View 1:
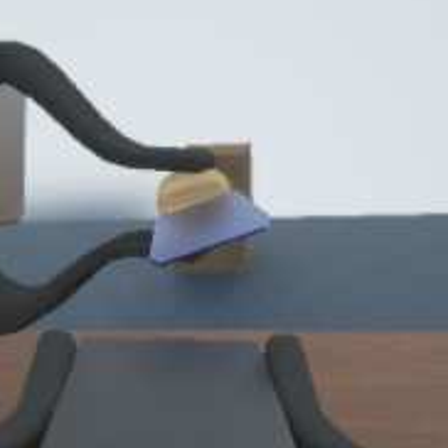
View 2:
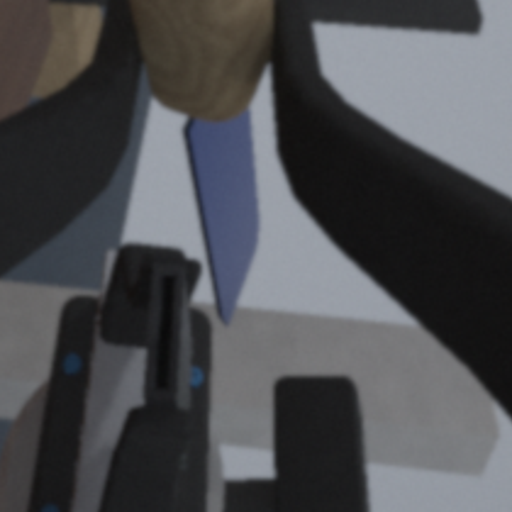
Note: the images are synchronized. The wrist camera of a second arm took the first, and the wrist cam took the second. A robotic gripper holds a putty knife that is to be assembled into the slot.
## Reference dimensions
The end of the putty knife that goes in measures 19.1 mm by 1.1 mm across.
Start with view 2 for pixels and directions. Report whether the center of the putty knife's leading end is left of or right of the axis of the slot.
Right

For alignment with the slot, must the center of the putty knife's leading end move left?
Yes

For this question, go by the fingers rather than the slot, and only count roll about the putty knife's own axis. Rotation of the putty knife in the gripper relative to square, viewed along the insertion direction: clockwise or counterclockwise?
Clockwise

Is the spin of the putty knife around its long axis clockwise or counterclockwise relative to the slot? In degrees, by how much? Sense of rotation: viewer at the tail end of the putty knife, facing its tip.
Clockwise, 20 deg

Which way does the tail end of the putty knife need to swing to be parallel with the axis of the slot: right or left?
Right

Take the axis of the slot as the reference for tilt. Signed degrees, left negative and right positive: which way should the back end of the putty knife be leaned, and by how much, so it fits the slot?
+4°

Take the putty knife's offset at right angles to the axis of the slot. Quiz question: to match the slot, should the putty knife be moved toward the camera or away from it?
Toward it
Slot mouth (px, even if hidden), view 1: (169, 361)
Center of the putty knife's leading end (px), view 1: (213, 246)
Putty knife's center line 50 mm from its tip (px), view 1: (200, 214)
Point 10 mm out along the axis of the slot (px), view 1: (169, 338)
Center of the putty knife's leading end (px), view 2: (242, 285)
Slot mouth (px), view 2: (164, 327)
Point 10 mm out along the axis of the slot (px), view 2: (161, 306)
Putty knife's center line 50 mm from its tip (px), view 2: (223, 146)
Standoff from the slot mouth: 6 mm
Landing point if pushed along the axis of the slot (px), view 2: (241, 298)
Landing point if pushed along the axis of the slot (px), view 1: (215, 255)
